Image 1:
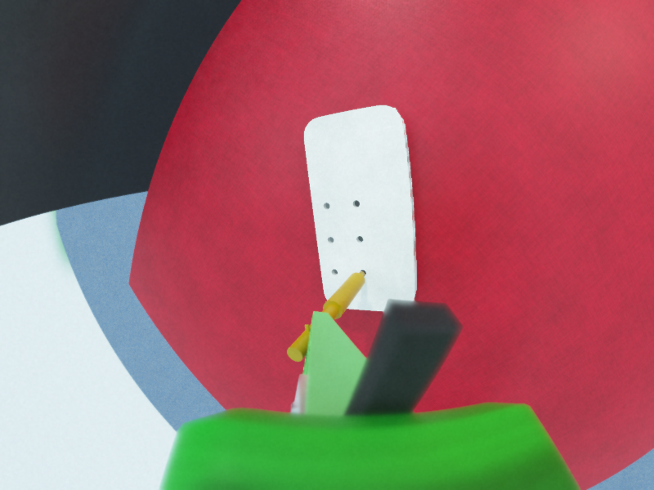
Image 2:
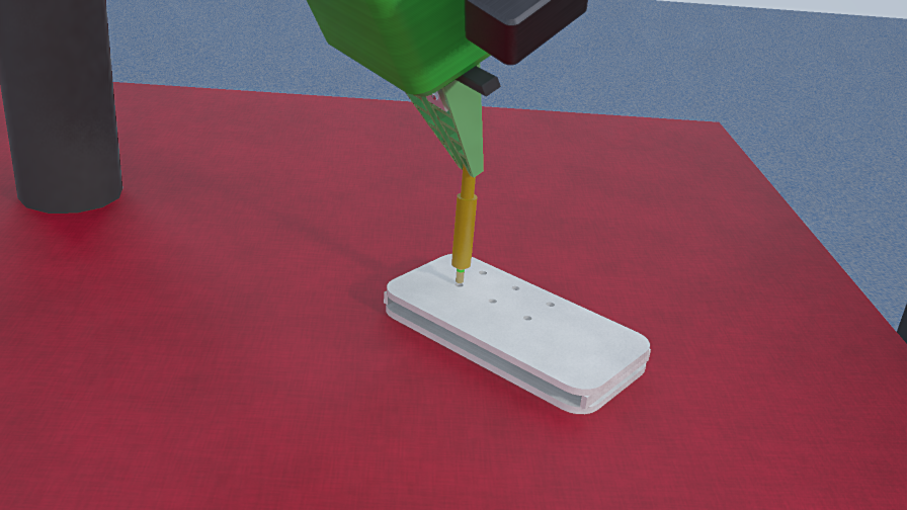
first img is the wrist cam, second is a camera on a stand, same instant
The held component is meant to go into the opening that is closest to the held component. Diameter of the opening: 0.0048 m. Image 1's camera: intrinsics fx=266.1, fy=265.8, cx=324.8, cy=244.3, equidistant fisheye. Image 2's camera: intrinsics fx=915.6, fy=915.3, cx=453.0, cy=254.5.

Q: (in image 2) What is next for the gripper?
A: It's lined up and straight, so guide it straight in.
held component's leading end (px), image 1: [361, 274]
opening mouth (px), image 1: [362, 273]
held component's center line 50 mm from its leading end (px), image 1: [334, 307]
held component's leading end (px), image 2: [459, 281]
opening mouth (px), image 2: [459, 284]
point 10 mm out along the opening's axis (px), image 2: [460, 269]
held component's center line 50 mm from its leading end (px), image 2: [466, 201]
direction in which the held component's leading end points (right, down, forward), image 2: [-0.07, 0.89, 0.46]
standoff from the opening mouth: 2 mm
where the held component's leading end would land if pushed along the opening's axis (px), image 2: [459, 284]
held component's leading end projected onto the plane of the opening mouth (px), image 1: [362, 273]
